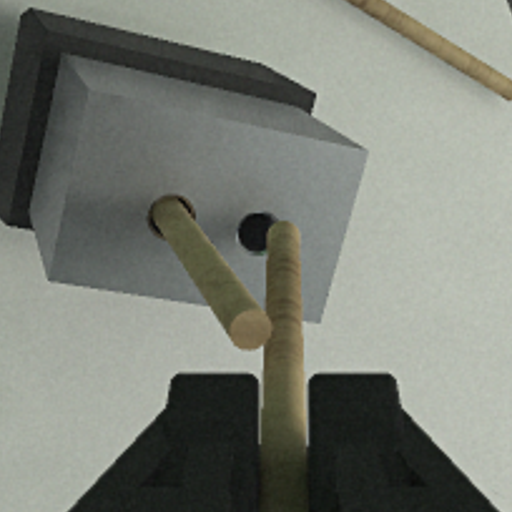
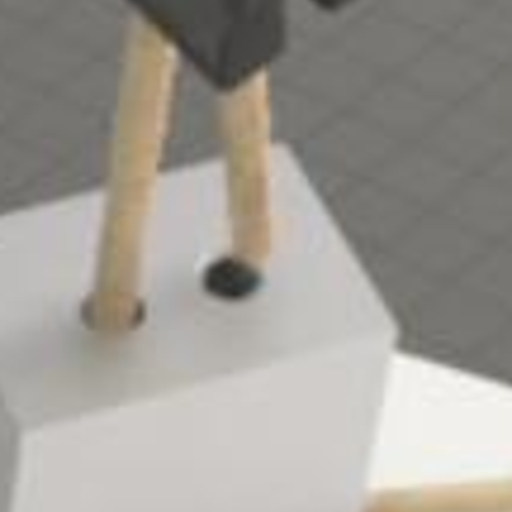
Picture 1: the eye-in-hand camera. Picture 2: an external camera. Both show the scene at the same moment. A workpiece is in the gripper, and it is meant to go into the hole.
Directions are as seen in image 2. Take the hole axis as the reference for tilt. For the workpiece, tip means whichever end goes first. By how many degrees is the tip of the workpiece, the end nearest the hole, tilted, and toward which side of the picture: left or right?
7° to the right
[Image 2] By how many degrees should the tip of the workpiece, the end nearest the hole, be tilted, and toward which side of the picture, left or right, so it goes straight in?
7° to the left
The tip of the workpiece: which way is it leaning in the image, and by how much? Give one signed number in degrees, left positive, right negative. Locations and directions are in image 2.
-7°
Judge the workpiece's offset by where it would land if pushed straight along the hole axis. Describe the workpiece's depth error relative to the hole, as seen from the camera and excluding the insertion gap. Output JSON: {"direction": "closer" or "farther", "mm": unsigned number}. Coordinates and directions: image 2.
{"direction": "farther", "mm": 2.1}
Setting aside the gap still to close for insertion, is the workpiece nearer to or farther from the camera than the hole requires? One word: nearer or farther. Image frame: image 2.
farther
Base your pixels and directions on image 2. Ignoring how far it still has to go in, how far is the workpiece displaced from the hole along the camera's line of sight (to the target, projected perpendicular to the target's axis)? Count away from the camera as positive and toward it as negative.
+2.1 mm
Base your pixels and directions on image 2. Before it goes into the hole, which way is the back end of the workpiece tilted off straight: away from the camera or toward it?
The back end is tilted 16° toward the camera.
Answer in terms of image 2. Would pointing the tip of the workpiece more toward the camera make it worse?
No
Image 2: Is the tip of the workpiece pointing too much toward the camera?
No
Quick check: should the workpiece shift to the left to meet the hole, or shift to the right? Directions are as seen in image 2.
It should shift to the left.
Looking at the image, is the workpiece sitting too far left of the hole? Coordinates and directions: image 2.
No
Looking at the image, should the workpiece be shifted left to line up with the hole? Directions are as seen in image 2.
Yes
